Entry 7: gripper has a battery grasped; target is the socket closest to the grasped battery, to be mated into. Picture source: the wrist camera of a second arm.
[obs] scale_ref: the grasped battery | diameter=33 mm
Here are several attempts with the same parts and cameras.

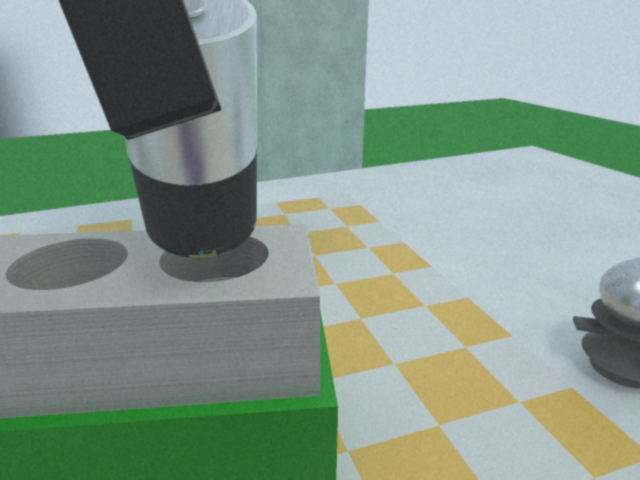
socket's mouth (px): (215, 255)

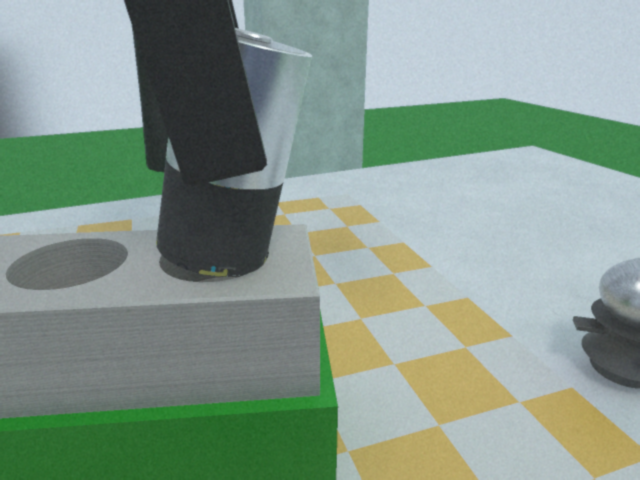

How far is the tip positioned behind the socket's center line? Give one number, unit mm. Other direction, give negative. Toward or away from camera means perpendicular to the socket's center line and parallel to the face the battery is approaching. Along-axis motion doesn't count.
-3.3
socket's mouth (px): (215, 255)

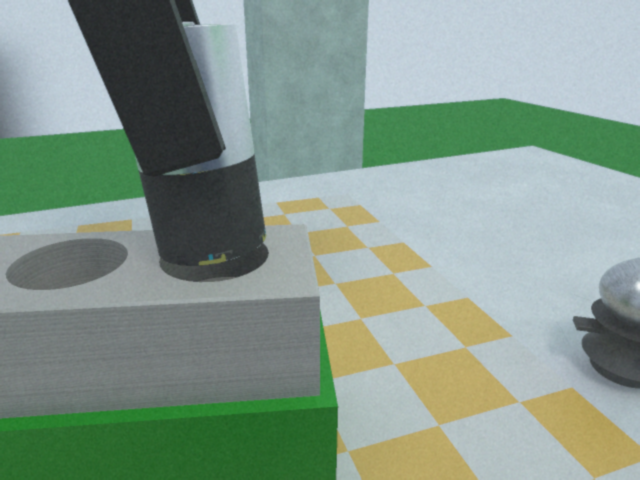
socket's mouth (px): (215, 255)

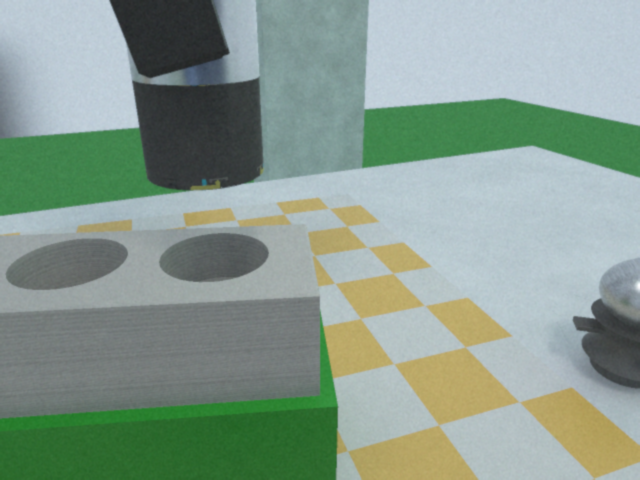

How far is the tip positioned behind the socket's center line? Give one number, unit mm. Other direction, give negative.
0.0
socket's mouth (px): (215, 255)

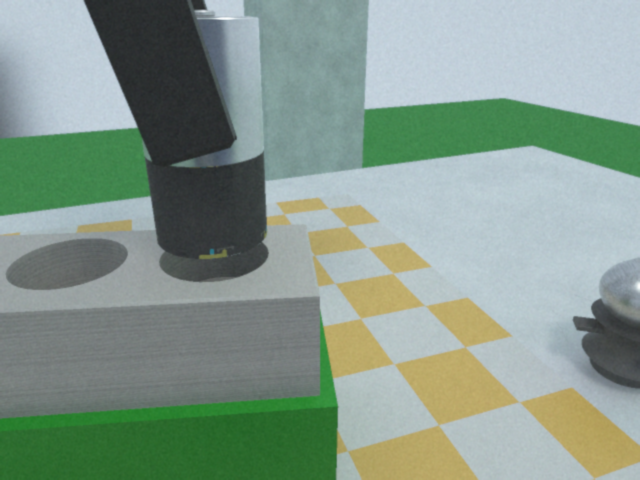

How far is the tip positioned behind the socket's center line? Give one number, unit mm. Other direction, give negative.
-0.3
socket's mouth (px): (215, 255)
